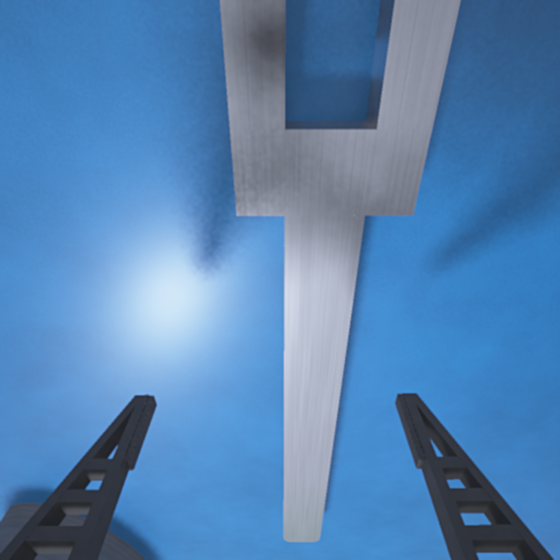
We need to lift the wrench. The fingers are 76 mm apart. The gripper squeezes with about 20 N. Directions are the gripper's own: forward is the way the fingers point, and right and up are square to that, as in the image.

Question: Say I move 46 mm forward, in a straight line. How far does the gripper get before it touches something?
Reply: About 38 mm

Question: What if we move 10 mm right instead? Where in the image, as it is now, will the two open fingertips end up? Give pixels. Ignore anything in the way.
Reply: (188, 399) and (428, 397)

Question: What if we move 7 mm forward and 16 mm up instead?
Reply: (151, 348) and (398, 346)

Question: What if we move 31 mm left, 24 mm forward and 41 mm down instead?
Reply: (121, 414) and (293, 413)

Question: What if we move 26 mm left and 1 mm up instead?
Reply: (73, 398) and (312, 397)

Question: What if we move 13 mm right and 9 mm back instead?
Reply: (190, 424) and (448, 422)

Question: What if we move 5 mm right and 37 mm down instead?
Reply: (190, 463) and (392, 462)

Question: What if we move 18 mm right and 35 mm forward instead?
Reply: (228, 326) and (417, 324)

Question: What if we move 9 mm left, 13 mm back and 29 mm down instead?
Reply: (134, 489) and (363, 488)
